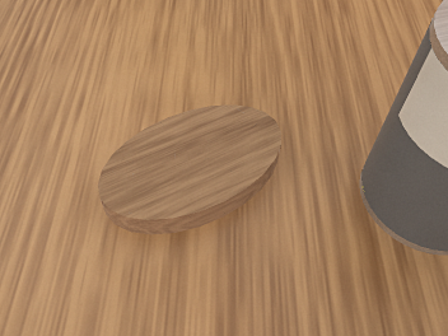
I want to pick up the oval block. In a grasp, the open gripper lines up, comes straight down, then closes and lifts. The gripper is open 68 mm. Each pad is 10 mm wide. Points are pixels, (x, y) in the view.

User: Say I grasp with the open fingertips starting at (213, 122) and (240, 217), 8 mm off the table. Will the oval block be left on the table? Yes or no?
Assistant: Yes
